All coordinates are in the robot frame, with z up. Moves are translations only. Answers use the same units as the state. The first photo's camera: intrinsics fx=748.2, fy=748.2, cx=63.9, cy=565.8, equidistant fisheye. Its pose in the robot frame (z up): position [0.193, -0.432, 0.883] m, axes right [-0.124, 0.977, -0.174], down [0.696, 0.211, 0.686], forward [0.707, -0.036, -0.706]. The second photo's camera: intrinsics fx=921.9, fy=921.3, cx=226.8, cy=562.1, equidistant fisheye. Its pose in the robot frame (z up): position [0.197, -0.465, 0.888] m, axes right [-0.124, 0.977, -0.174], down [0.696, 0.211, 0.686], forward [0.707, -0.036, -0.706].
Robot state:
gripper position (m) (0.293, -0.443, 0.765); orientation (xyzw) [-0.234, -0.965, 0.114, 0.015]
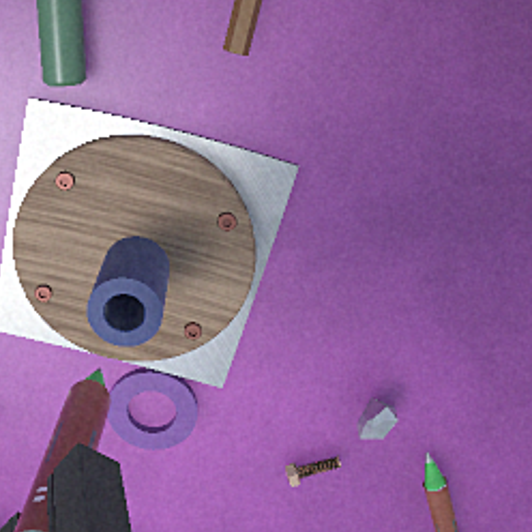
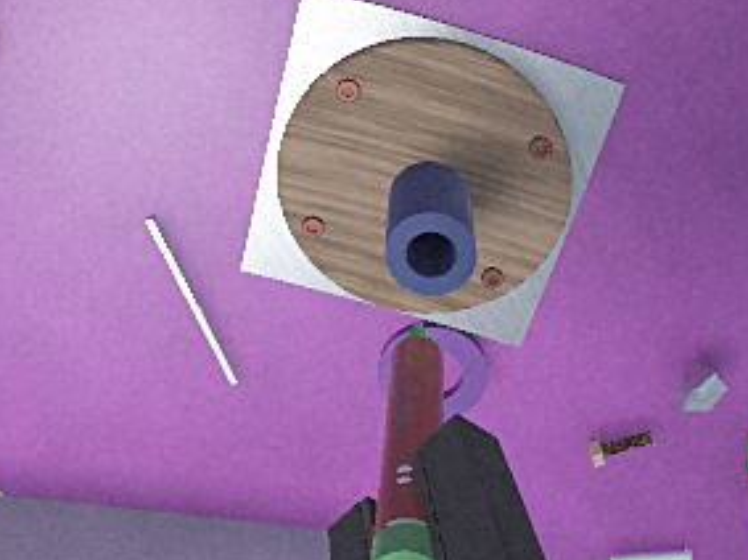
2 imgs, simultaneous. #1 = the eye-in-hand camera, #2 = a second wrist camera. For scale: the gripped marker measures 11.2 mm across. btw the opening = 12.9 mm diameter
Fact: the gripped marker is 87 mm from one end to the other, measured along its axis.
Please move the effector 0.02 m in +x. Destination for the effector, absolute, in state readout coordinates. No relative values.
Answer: (0.313, -0.443, 0.765)
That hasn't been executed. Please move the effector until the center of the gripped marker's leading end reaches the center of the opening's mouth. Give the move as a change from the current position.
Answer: (-0.002, 0.003, -0.035)
